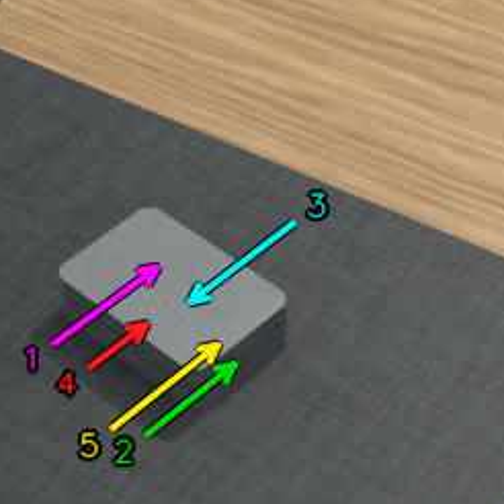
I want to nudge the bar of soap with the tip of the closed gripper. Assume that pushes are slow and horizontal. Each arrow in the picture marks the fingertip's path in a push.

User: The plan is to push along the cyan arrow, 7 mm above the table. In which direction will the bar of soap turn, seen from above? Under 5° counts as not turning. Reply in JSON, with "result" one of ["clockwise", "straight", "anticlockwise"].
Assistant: {"result": "straight"}
